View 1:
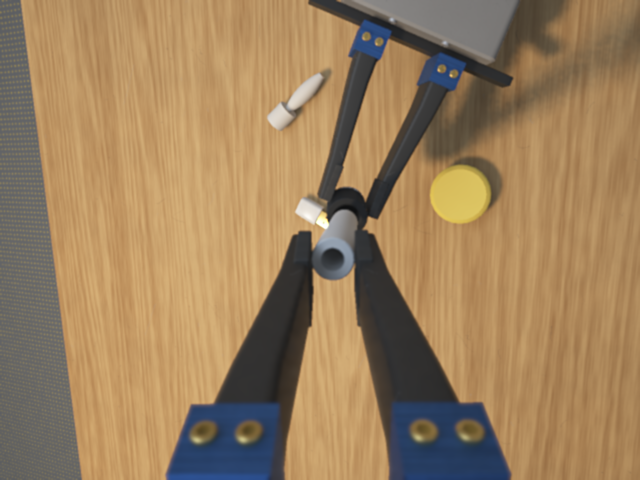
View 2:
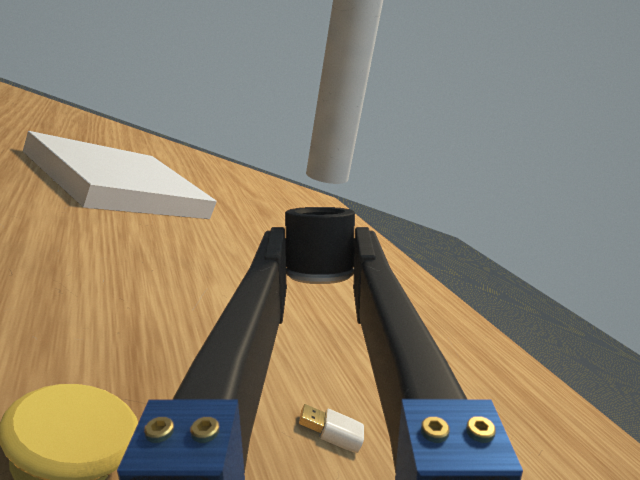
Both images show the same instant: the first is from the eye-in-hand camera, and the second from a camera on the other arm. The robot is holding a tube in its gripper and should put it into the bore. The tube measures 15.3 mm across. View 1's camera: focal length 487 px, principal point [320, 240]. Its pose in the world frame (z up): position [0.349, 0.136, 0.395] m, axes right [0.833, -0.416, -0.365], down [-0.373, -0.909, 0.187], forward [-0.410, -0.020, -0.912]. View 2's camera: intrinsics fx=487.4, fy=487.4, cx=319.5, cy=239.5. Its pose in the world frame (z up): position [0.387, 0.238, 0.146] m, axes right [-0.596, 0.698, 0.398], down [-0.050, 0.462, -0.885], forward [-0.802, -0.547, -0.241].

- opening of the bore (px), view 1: [347, 217]
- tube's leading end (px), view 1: [344, 222]
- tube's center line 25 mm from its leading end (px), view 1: [342, 227]
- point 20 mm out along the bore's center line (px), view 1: [348, 230]
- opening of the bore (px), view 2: [320, 211]
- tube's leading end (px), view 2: [327, 176]
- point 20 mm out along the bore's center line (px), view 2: [320, 155]
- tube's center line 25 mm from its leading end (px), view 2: [339, 105]
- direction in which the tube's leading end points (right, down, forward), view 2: [-0.16, 0.89, 0.42]
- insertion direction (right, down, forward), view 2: [0.00, 0.98, 0.20]
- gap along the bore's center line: 13 mm
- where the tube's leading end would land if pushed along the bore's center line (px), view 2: [327, 211]
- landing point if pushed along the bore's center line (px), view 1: [343, 215]

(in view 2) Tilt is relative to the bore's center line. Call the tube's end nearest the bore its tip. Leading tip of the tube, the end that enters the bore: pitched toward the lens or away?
Away

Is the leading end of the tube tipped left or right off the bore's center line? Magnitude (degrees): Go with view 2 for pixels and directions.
9 degrees left

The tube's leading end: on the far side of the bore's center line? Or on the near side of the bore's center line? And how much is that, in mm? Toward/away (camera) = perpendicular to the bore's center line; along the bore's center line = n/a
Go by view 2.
1 mm to the near side

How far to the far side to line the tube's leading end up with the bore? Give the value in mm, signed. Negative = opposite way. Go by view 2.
1

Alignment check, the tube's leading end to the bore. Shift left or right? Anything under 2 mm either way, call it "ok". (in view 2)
left

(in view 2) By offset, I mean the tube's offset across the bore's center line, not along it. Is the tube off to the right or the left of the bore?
It's off to the right.
